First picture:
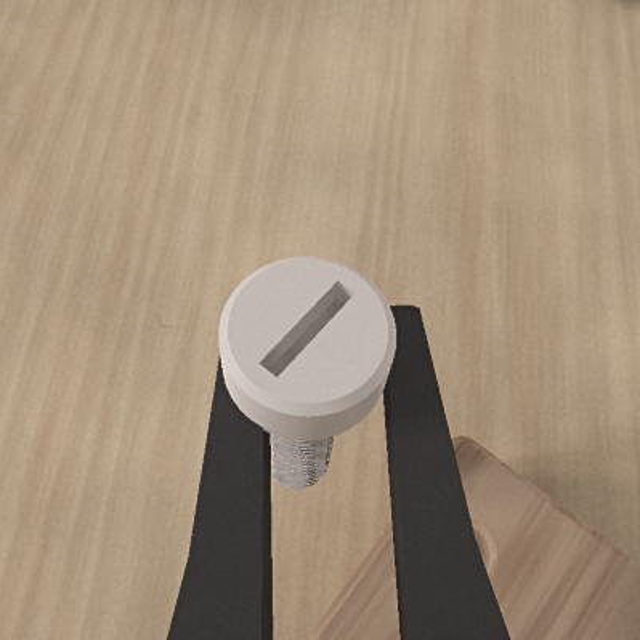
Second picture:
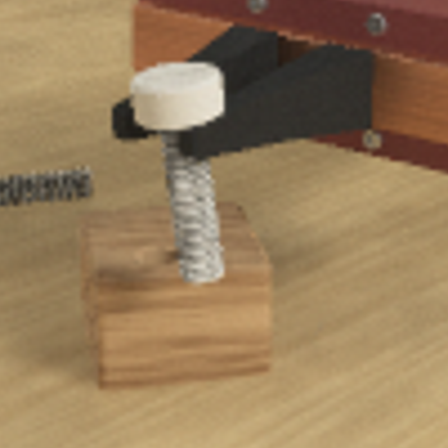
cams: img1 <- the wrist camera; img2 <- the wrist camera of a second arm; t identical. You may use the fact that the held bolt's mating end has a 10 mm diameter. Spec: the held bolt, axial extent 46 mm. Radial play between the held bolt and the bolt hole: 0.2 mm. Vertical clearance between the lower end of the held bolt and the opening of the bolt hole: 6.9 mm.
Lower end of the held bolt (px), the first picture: (298, 459)
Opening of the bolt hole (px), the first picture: (458, 554)
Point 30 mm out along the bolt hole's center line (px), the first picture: (494, 530)
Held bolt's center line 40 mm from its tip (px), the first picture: (306, 352)
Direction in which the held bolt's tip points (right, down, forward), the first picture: [-0.08, 0.54, 0.84]
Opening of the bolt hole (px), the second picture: (160, 254)
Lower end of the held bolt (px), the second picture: (202, 274)
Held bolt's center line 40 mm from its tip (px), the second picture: (178, 103)
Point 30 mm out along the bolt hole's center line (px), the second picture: (157, 135)
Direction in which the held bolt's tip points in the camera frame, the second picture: [0.09, 0.91, 0.41]
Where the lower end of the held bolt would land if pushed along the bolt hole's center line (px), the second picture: (202, 302)
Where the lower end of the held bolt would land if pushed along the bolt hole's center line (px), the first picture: (299, 468)
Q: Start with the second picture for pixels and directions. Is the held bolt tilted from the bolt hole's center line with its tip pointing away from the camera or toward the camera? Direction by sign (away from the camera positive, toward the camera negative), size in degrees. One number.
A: +1
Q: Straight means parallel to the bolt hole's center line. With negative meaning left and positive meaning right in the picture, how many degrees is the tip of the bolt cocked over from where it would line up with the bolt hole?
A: 6°
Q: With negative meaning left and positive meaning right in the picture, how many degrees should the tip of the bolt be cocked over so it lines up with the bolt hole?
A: -6°
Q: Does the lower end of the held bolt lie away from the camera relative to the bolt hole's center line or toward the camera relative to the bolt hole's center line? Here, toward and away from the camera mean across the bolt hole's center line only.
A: Toward
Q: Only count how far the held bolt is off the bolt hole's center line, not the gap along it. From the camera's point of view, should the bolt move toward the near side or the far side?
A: Toward the far side.
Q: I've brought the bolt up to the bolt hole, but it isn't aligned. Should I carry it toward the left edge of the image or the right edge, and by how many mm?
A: The left edge, 9 mm
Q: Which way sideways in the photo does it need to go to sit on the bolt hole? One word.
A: left
